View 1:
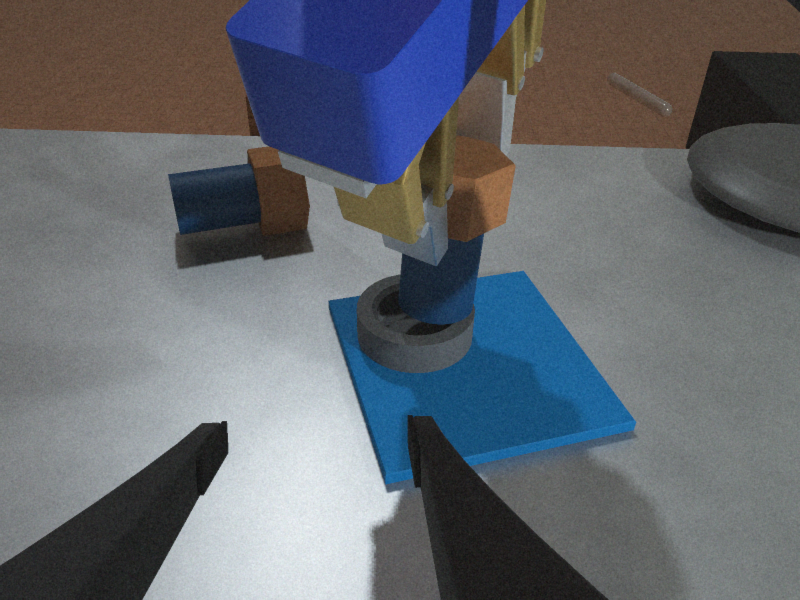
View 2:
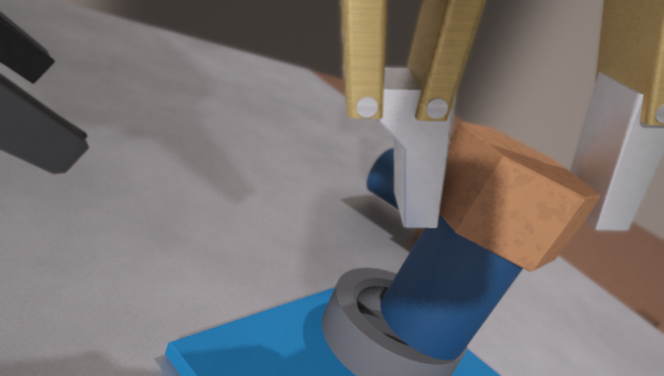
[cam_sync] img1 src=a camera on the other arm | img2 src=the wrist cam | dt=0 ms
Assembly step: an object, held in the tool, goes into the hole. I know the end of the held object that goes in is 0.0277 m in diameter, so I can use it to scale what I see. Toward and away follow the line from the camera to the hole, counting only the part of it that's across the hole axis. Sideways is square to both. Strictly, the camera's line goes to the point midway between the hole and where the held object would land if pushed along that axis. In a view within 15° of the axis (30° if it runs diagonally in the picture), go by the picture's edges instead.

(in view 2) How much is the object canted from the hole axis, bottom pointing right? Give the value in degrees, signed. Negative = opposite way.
-4

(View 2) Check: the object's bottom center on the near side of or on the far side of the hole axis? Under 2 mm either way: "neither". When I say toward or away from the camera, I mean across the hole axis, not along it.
near side

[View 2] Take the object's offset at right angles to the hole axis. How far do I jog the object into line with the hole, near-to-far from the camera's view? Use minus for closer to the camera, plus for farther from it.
+2.9 mm

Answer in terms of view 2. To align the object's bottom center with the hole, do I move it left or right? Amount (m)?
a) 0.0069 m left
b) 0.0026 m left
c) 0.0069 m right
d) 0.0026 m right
a

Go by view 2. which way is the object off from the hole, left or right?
right
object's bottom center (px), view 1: (435,302)
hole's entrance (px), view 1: (415,307)
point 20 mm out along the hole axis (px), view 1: (417,262)
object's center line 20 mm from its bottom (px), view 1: (441,255)
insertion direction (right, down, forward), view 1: [-0.02, 0.80, 0.60]
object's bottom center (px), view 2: (421,323)
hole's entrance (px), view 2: (401,310)
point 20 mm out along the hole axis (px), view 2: (429,258)
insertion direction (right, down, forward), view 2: [-0.35, 0.87, 0.36]
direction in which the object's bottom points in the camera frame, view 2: [-0.42, 0.83, 0.37]
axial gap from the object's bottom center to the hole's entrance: 0.0012 m
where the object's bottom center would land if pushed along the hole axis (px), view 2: (419,326)
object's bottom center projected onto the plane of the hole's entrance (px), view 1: (435,304)
